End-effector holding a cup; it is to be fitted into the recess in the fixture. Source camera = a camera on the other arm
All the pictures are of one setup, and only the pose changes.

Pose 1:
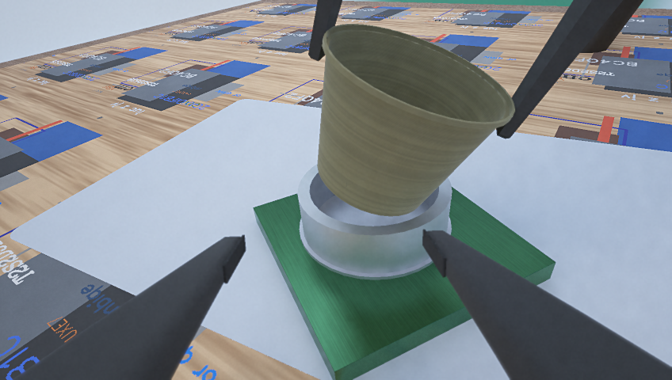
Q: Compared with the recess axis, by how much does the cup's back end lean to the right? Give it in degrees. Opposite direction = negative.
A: 21
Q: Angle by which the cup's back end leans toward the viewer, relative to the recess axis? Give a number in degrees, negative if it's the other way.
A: 5
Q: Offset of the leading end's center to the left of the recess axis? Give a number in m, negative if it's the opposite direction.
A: 0.0009
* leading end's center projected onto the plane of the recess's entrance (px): [371, 192]

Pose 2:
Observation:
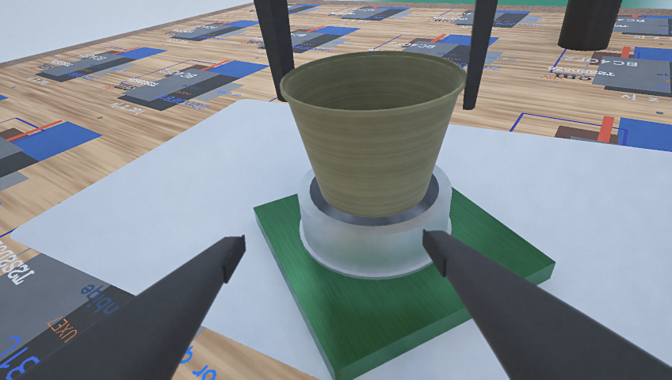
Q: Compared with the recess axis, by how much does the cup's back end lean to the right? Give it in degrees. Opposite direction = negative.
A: 0
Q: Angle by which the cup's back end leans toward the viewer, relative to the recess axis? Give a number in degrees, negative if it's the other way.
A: 0
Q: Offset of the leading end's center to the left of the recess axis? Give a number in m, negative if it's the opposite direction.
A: 0.0000
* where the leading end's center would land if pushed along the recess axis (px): [373, 184]

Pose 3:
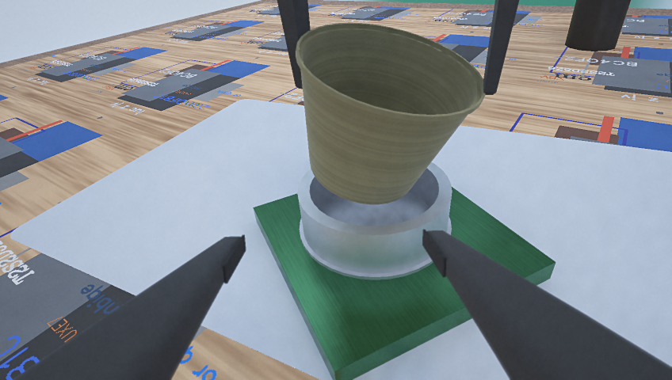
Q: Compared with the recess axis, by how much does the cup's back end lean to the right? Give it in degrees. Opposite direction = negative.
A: 14
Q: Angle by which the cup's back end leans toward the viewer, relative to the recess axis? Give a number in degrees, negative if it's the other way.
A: 9
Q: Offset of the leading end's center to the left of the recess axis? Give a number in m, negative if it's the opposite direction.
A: 0.0051
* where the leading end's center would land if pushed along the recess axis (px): [362, 180]

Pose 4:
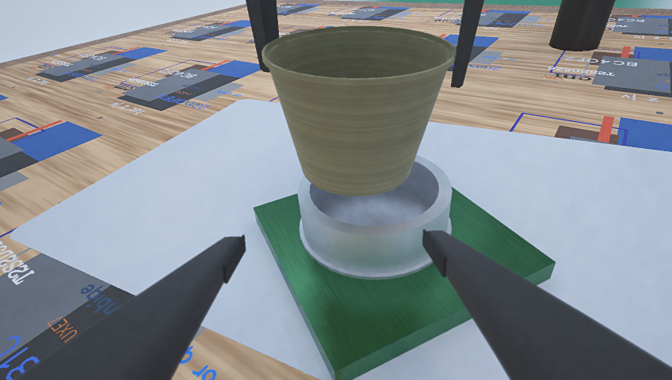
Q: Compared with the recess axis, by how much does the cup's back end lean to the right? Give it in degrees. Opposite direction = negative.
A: 3
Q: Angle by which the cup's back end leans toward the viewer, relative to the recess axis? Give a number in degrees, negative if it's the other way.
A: 1
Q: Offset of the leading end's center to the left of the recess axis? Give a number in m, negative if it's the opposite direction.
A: 0.0079
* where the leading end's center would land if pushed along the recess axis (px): [357, 184]

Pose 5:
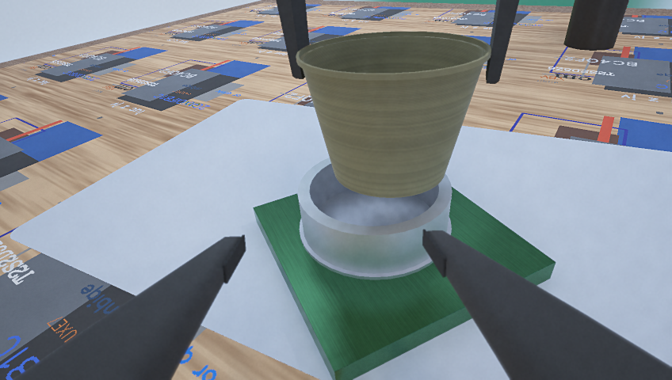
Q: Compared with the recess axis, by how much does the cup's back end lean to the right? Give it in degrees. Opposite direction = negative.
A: 0
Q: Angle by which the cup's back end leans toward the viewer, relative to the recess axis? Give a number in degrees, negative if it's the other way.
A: -3
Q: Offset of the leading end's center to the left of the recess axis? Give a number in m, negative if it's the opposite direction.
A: -0.0074
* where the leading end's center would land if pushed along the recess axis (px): [388, 185]

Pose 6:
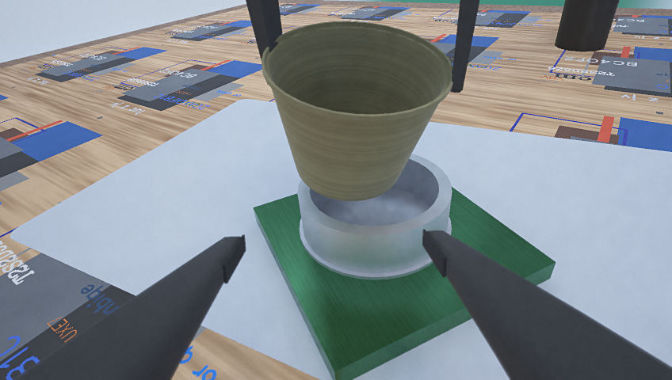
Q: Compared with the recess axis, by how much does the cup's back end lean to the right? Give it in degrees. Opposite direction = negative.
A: 7
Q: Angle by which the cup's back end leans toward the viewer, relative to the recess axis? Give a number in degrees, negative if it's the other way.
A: 11
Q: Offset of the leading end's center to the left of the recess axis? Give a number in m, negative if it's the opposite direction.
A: 0.0119
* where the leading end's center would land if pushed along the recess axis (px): [349, 177]
